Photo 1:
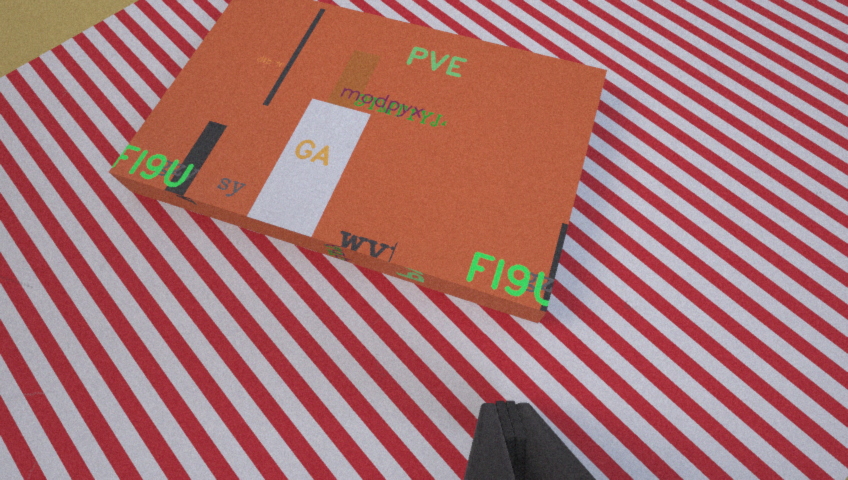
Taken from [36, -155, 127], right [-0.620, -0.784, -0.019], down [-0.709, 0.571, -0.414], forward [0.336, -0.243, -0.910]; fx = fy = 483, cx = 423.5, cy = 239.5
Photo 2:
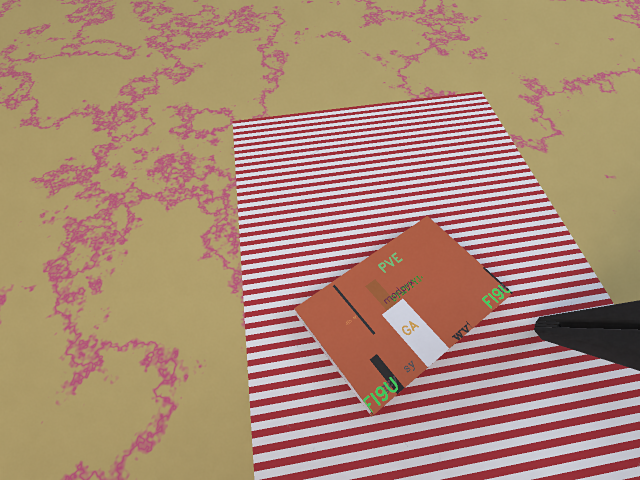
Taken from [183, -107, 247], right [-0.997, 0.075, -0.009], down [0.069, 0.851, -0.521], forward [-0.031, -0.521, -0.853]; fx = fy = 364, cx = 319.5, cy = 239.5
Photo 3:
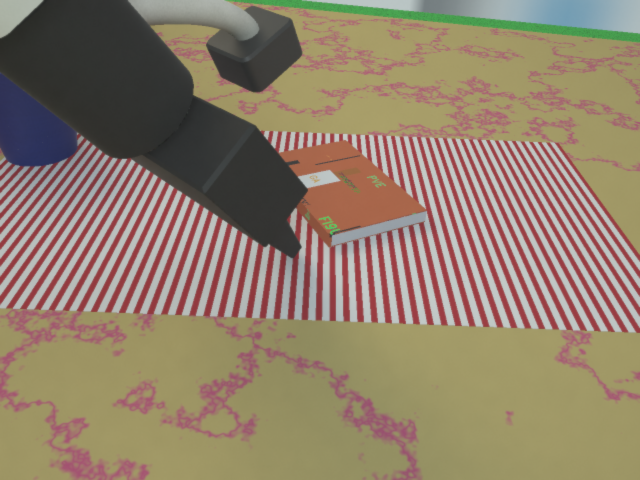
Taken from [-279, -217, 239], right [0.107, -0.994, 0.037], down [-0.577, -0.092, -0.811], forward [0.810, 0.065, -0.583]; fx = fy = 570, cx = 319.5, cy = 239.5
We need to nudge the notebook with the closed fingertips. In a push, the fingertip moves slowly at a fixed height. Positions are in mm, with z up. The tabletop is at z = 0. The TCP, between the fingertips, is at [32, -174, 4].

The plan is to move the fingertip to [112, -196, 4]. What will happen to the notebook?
It slides, and turns counterclockwise by about 10° (seen from above).

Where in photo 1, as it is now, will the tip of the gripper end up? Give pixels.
[381, 153]
